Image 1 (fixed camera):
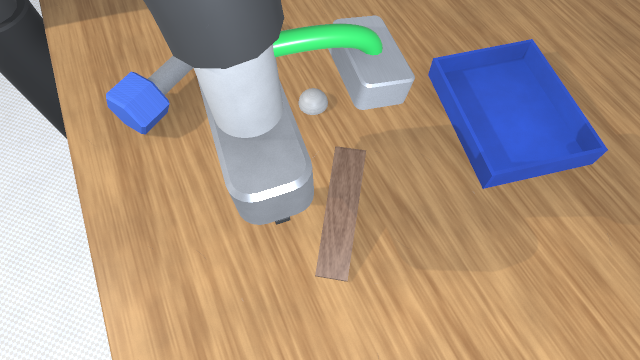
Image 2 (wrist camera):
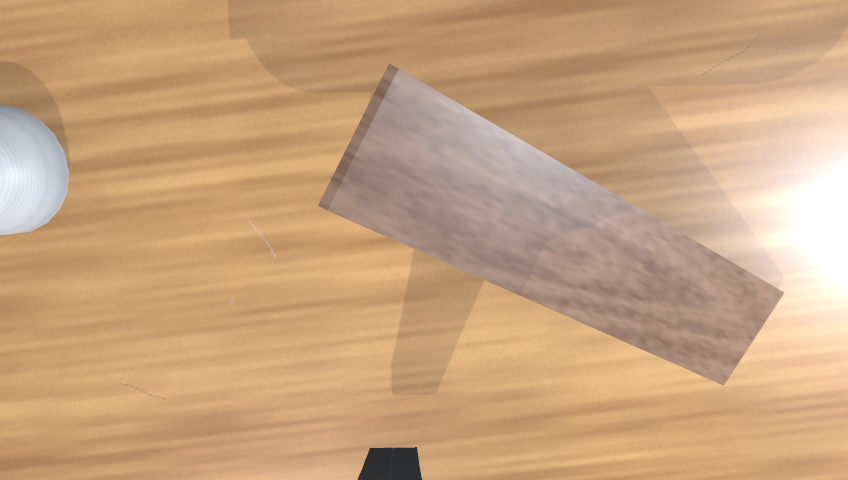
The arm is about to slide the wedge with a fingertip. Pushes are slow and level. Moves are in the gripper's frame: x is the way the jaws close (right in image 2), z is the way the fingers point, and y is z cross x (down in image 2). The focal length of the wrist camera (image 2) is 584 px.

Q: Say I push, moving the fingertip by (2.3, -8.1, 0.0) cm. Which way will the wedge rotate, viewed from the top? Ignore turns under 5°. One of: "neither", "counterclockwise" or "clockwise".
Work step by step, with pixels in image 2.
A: The push goes from (394, 459) to (481, 141).
In image 2, it goes mostly up.
The center of mass is at (519, 217).
The push's line passes left of the center of mass.
Pushing up, left of the center of mass, turns it clockwise.
Answer: clockwise

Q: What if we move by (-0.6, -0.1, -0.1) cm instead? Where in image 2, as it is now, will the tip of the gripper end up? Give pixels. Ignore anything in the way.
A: (370, 457)

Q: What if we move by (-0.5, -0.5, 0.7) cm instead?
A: (376, 427)
